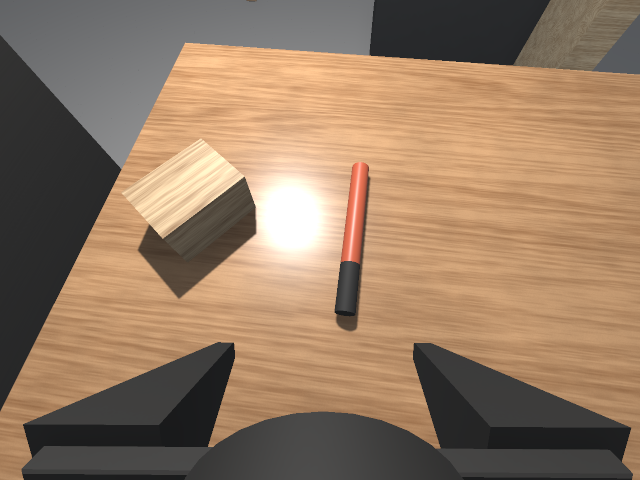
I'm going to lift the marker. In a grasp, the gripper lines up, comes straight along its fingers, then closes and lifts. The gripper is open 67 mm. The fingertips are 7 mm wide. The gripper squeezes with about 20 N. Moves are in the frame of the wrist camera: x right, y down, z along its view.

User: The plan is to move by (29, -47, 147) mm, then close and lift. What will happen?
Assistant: It's held firmly, and lifts cleanly.
